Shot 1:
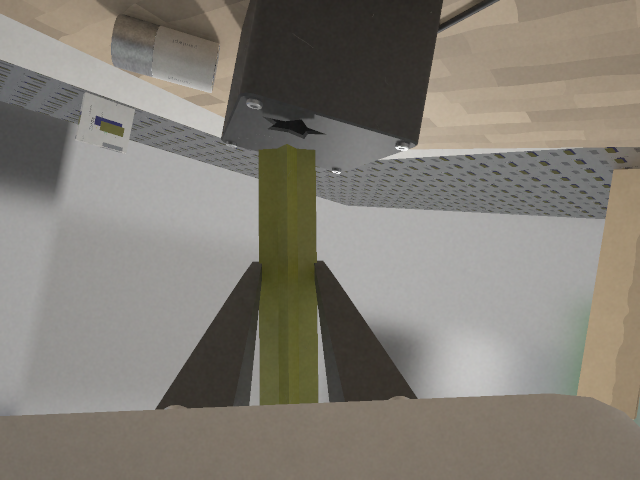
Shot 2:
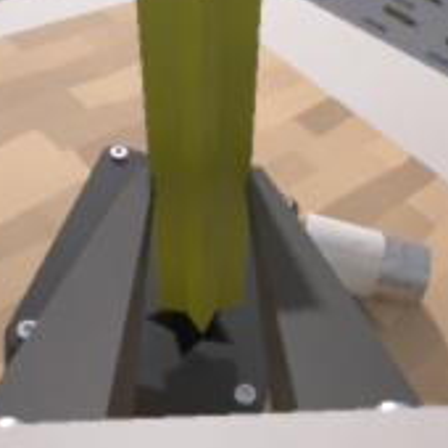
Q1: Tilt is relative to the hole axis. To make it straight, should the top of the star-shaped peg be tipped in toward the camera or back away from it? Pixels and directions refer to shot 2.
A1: It should be tipped 5 degrees back away from the camera.
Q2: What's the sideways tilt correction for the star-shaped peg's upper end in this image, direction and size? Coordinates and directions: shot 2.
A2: Right, 10°
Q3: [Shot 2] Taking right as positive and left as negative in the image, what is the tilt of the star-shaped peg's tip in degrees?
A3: 10°
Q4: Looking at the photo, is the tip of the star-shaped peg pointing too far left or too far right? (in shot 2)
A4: It's pointing too far right.
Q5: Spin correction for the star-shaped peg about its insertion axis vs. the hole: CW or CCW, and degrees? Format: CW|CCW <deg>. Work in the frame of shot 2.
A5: CW 15
